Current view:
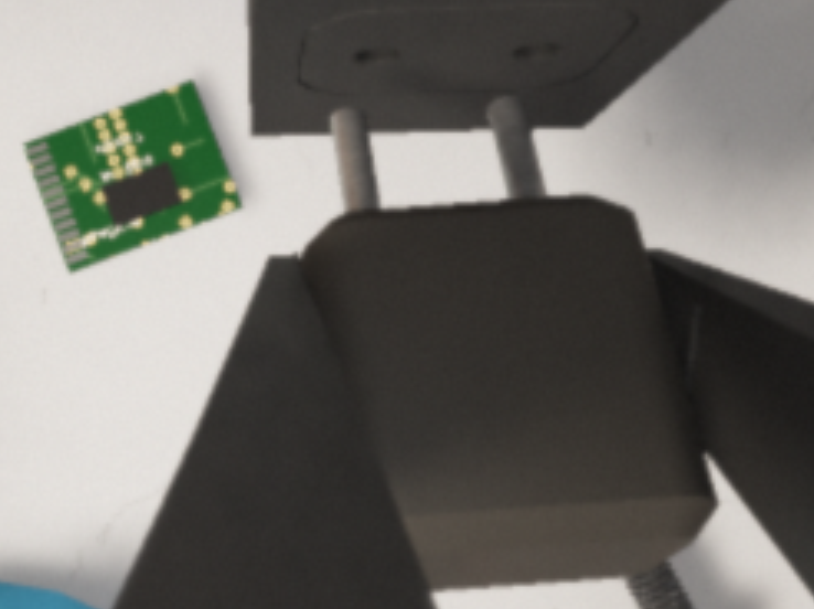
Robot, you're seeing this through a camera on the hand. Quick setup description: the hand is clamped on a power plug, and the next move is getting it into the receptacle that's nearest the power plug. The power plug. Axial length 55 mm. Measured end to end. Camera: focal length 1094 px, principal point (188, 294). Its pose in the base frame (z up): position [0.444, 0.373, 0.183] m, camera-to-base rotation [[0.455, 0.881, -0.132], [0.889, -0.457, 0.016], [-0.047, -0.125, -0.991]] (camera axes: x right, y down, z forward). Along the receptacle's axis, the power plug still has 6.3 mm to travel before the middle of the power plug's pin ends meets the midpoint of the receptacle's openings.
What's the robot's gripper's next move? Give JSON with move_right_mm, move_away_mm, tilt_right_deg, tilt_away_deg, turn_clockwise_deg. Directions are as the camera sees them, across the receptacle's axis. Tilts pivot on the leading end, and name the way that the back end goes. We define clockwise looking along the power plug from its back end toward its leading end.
{"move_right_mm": 3.7, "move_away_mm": -0.3, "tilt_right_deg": -7, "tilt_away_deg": 18, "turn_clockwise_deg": -2}
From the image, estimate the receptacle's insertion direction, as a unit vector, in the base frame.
[-0.90, 0.44, 0.00]
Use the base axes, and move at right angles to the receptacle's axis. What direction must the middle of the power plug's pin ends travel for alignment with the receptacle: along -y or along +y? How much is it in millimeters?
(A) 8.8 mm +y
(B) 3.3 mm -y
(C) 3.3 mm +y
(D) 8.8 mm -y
C
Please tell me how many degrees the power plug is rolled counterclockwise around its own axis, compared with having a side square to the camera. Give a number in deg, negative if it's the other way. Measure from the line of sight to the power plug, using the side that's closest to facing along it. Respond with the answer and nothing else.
-16
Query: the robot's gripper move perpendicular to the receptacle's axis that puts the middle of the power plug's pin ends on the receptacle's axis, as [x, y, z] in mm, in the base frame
[1.6, 3.3, 1.0]
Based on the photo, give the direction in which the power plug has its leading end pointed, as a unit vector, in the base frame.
[-0.87, 0.36, -0.33]
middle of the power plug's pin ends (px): (426, 108)
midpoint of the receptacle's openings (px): (456, 54)
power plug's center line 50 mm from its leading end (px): (508, 517)
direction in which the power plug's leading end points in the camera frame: [-0.07, -0.89, 0.45]
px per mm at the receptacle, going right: 8.6
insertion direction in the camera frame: [-0.01, -0.99, 0.13]
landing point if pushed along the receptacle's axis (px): (424, 58)
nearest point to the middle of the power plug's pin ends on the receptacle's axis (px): (458, 105)
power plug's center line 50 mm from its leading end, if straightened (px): (444, 532)
